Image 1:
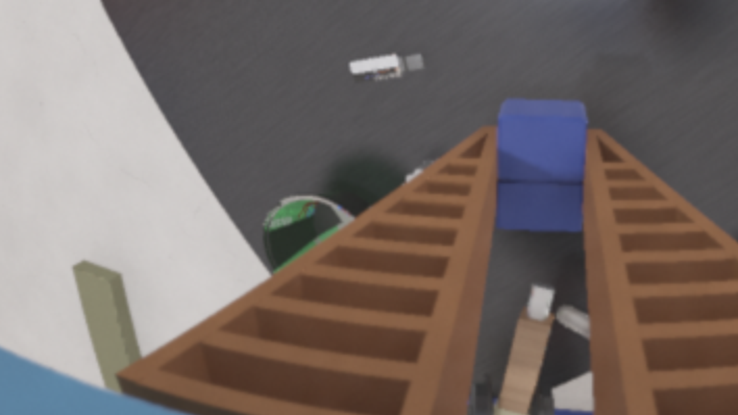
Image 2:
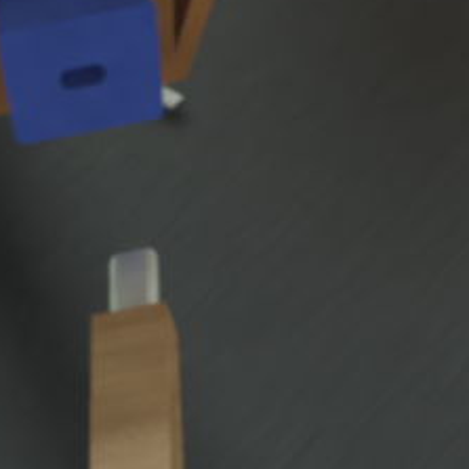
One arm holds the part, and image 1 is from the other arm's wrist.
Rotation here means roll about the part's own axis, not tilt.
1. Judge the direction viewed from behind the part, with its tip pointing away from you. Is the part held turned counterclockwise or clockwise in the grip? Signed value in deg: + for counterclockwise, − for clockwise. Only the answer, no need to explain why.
19
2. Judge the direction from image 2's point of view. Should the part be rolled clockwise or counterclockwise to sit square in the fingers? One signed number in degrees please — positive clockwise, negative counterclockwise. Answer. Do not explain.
19
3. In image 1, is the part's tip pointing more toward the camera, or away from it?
Toward
